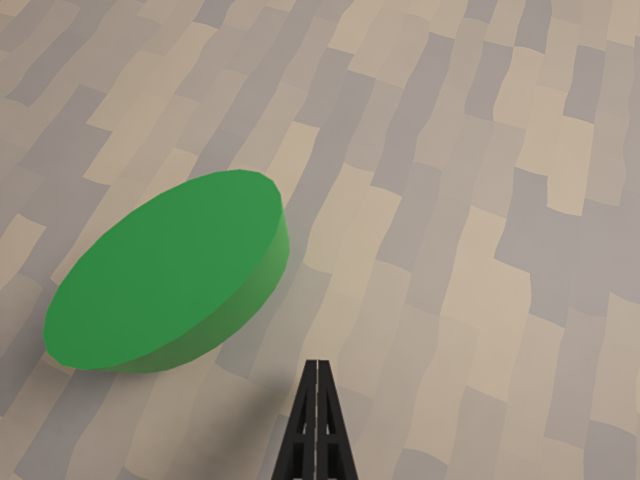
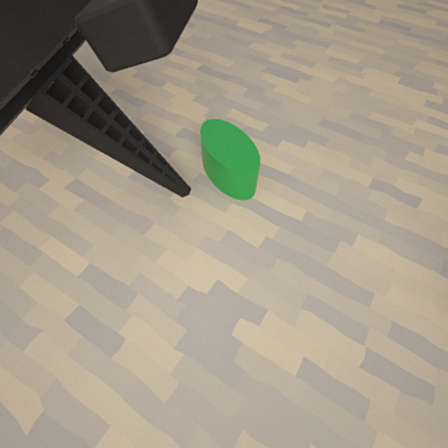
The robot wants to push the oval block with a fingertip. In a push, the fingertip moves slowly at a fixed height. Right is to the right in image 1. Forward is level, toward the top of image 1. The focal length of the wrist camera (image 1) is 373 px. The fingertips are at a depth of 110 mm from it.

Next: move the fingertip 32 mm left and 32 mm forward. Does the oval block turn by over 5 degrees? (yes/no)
yes
